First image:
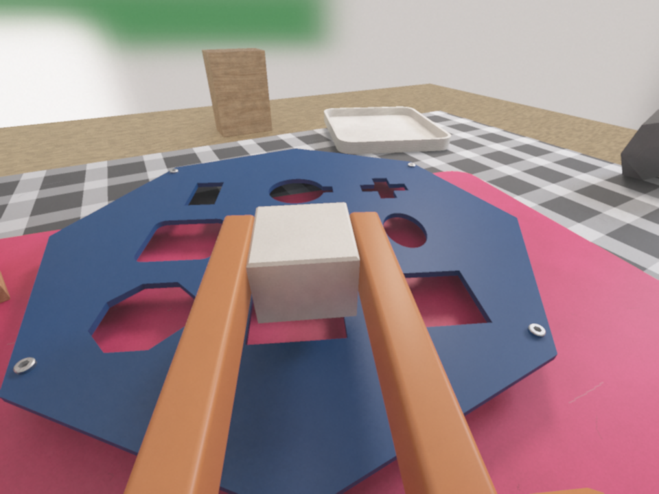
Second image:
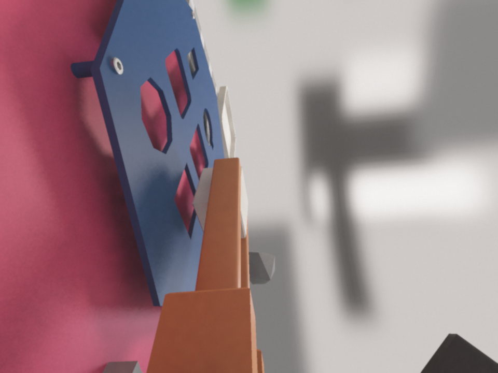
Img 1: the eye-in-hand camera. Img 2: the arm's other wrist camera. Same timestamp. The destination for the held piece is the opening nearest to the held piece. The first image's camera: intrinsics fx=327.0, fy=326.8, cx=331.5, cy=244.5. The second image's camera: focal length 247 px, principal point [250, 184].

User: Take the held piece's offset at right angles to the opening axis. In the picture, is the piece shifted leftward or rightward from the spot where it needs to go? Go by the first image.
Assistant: It's shifted rightward.

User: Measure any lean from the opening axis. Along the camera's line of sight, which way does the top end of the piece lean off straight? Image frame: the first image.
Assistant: Toward the camera

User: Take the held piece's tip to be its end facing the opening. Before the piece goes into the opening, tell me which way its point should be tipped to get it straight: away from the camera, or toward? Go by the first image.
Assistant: Toward

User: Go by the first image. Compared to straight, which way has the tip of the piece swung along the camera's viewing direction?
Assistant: Away from the camera
